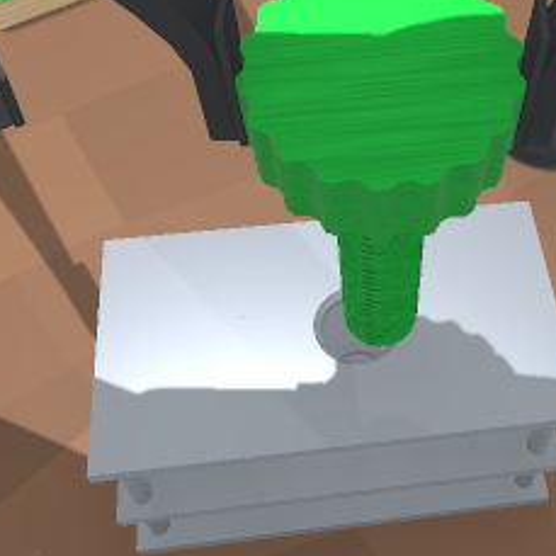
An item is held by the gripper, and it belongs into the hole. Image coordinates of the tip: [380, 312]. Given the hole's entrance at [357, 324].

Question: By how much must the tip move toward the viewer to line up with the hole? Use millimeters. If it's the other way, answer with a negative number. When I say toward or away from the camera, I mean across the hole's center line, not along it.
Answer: -4
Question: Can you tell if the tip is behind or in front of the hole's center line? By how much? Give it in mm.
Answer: 4 mm in front
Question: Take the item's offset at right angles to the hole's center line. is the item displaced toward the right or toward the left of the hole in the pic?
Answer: toward the right
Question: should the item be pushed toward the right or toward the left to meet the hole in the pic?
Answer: toward the left
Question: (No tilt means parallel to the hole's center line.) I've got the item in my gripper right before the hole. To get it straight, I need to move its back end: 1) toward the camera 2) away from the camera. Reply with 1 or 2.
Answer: 2
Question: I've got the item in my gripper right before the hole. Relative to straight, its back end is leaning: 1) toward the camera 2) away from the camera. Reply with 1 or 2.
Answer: 1
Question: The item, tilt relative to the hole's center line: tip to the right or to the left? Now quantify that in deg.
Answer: 1° right
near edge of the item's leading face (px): [380, 345]
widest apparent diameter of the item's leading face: 68 px
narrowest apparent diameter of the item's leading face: 63 px
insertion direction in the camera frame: [-0.03, 0.62, 0.79]
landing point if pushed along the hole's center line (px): [379, 338]
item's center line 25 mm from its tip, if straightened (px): [382, 248]
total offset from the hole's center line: 6 mm
